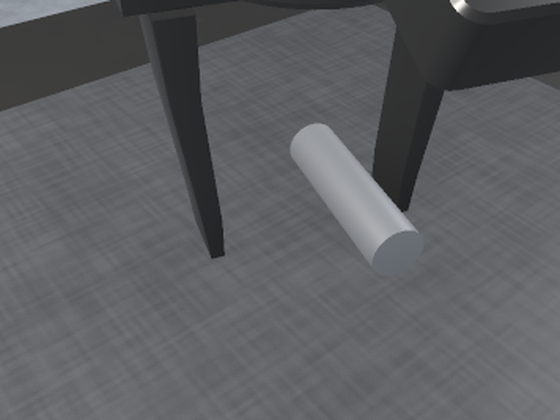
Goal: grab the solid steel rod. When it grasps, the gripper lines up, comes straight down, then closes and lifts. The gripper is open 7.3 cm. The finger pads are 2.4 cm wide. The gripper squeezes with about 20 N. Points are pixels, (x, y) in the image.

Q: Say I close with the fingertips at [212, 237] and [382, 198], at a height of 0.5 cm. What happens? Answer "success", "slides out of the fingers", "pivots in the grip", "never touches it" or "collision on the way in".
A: success
